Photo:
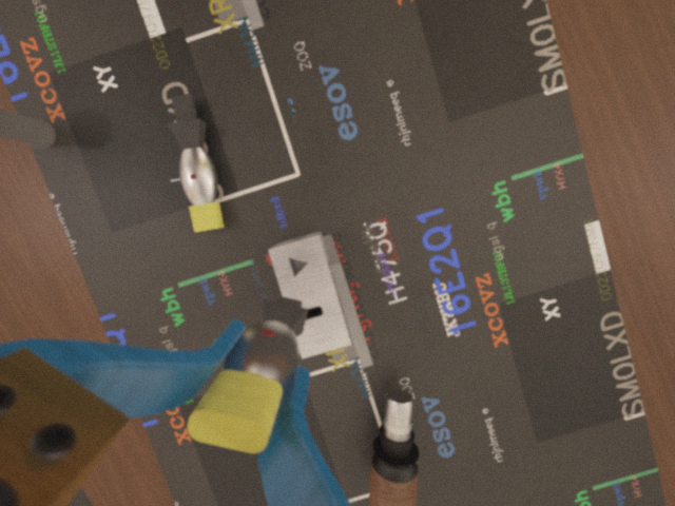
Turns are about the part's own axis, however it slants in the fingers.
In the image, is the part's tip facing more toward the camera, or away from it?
Away
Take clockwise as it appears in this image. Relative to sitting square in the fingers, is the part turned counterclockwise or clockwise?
Counterclockwise
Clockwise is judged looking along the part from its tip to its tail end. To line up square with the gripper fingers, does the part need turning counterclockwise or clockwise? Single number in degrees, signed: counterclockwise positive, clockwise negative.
25
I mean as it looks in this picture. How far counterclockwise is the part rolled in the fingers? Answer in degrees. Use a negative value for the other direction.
25
